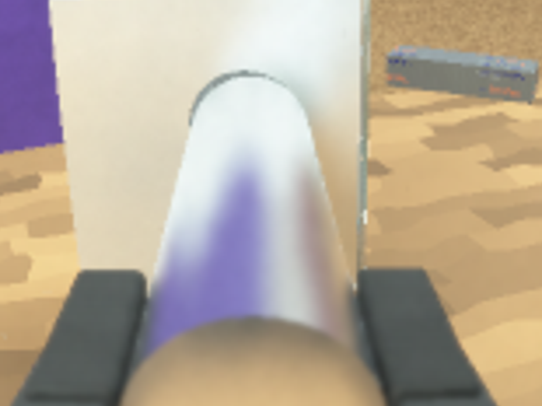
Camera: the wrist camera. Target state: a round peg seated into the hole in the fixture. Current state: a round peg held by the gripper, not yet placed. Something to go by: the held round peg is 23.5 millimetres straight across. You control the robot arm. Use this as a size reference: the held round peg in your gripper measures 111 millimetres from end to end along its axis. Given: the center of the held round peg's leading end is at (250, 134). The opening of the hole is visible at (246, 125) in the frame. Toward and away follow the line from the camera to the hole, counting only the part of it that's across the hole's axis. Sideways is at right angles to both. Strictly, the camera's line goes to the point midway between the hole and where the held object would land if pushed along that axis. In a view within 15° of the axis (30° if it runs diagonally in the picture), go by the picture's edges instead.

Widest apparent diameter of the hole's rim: 115 px
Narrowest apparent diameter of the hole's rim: 106 px
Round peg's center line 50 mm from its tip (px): (250, 213)
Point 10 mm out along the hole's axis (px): (238, 143)
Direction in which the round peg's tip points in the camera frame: [-0.01, -0.34, 0.94]
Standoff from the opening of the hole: 4.7 mm
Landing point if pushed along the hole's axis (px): (253, 126)
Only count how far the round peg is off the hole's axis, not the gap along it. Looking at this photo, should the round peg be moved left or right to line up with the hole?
It should be moved left.
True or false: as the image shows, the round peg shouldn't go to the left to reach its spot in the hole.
False
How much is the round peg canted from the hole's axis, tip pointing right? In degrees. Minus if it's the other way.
-5
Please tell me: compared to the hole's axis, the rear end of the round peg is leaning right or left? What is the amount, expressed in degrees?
Right, 5°
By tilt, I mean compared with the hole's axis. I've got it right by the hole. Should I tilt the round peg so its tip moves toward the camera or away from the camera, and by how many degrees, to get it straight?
Tip toward the camera, 10°
